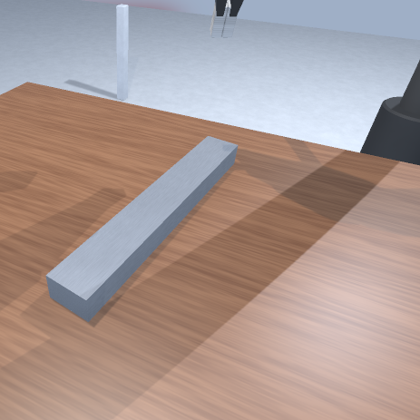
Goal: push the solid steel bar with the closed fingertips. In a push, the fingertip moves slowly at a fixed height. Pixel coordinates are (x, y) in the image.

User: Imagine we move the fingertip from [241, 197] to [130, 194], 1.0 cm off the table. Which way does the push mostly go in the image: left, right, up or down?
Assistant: left

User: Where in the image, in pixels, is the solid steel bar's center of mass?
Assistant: [163, 205]

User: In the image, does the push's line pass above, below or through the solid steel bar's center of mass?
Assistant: Above it

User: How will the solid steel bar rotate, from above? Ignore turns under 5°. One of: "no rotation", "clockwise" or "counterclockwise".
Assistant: counterclockwise
